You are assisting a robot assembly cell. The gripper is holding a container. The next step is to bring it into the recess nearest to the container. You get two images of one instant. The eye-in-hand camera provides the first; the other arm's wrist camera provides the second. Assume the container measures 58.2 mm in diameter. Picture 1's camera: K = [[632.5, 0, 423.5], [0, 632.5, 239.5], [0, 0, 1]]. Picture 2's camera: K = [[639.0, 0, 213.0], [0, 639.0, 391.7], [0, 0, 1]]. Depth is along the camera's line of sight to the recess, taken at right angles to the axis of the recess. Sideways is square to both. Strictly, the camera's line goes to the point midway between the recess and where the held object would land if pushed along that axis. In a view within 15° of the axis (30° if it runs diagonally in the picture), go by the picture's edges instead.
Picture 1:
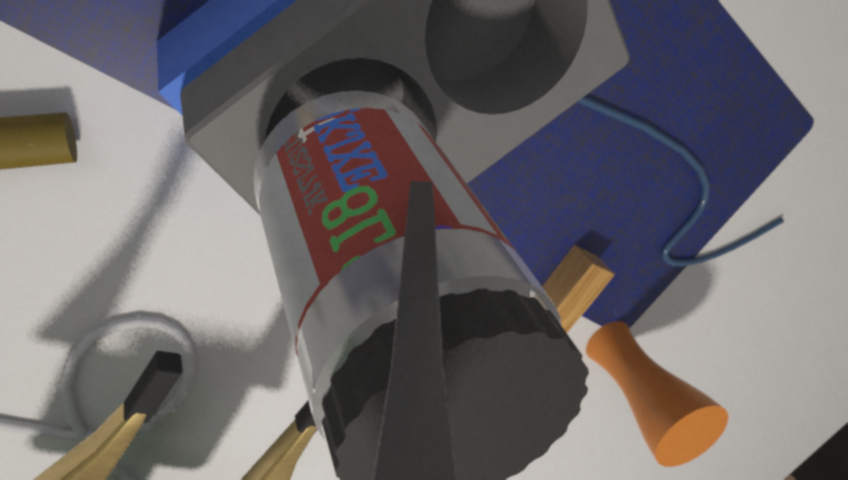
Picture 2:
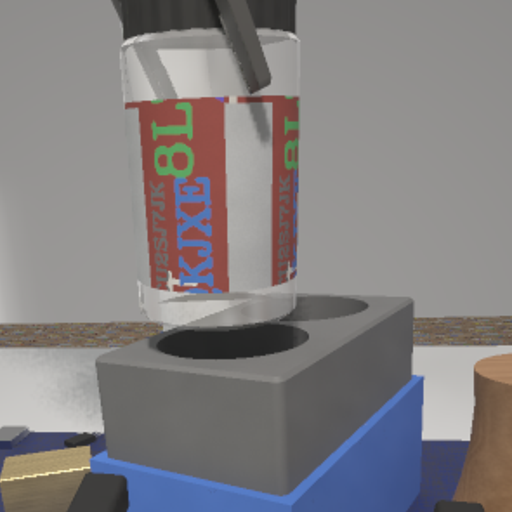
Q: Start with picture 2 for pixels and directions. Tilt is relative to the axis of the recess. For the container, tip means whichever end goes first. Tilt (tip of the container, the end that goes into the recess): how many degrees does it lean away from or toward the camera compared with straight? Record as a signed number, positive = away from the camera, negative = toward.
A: 5°

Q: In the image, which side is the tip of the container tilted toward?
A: Left

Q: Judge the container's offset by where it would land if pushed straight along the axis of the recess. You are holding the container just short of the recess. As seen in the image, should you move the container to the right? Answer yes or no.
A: Yes

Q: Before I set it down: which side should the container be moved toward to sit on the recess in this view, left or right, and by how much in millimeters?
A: Right, 4.6 millimeters

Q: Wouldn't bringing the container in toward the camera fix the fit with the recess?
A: No
